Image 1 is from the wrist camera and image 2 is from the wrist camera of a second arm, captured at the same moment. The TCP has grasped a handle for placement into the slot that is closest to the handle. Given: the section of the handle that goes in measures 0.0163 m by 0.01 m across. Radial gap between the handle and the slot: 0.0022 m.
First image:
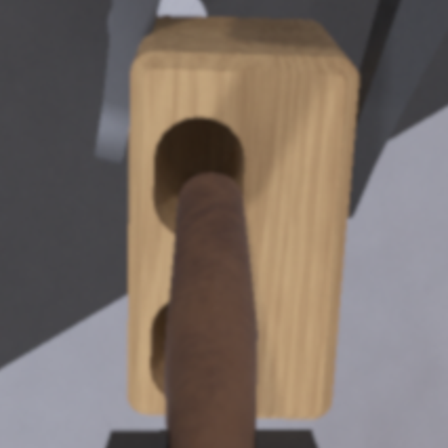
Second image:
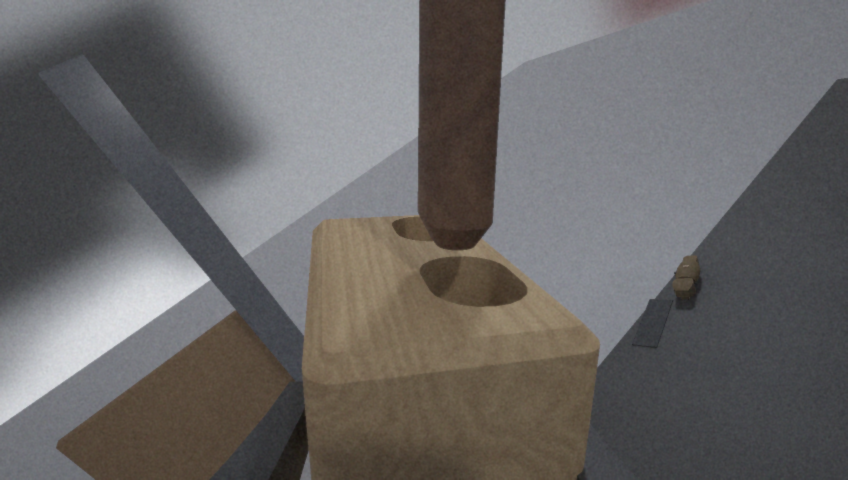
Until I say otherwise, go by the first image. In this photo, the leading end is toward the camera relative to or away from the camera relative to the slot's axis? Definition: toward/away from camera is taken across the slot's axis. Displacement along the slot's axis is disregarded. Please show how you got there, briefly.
The first image: leading end at [209, 214], slot at [198, 179]
The second image: leading end at [452, 241], slot at [470, 277]
Let g be the gap along the axis, d the offset away from the first image's camera, and s the offset to the right in the first image
s ≈ 1.7 mm
In the first image it looks 5.4 mm out along the axis: 0.31 g + 0.95 d - 0.02 s = 5.4
In the second image it looks 5.7 mm out along the axis: 0.93 g + 0.34 d - 0.13 s = 5.7
Solving: g = 4.9 mm, d = 4.1 mm
Final answer: Away
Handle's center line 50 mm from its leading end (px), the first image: [210, 382]
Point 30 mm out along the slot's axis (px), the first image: [198, 253]
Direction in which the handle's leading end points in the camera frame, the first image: [0.01, -0.28, 0.96]
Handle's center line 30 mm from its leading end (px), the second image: [459, 34]
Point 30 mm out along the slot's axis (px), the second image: [478, 69]
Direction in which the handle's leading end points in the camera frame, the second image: [-0.01, 0.96, 0.29]
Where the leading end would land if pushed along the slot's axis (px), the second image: [451, 269]
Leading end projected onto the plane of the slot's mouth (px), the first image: [209, 204]
